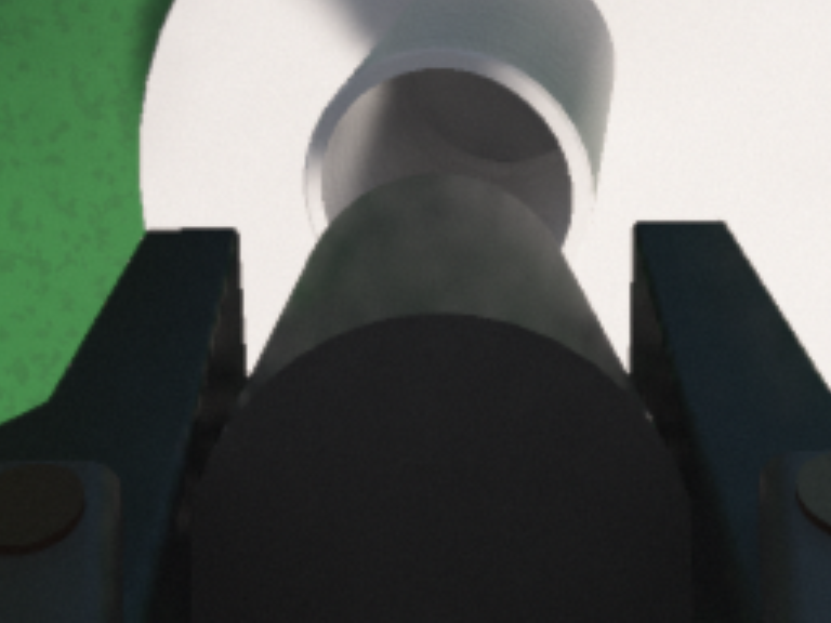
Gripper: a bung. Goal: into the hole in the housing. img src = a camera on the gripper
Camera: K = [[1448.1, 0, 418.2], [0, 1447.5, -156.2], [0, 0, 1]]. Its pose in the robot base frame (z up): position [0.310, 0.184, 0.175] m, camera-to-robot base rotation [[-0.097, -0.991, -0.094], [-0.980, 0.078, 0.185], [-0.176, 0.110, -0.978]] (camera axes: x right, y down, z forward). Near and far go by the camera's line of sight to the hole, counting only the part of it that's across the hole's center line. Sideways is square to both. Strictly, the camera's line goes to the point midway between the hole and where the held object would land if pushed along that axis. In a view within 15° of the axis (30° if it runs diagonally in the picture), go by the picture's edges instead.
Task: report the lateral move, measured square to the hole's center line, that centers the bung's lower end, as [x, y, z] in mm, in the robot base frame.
[2.1, 2.4, 0.0]

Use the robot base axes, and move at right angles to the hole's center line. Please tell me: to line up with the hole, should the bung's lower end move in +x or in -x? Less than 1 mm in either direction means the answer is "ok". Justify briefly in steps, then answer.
Move right ≈ -3.1 mm, along [-0.46, -0.89, 0.00]
Move away from the camera ≈ -0.8 mm, along [-0.89, 0.46, 0.00]
x: -3.1 × -0.46 + -0.8 × -0.89 = 2.1 mm
Answer: +x

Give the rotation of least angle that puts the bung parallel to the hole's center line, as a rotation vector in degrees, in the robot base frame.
[-10, -8, 0]

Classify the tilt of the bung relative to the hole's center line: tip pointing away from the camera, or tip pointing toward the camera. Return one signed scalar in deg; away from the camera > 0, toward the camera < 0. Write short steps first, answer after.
Tip at (436, 314)
30 mm back along its center line: (439, 475)
If it were straight, that would be at (344, 556)
The difference has a component of 106.1 px toward the camera
At about 17.27 px/mm, that's 106.1 / 17.27 = 6.1 mm
Its rear end leans asin(6.1 / 30) = 12° that way, so its tip points away from the camera
Answer: +12

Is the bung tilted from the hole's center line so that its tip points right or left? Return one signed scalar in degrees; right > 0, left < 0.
-6

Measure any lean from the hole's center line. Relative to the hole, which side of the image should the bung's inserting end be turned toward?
Right

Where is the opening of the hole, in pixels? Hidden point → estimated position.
(445, 192)

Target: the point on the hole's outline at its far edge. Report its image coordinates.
(399, 302)

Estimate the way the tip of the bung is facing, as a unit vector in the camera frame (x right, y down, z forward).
[0.01, 0.04, 1.00]

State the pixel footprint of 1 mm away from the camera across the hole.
10.9

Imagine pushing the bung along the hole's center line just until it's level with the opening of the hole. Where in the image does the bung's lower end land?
(474, 215)
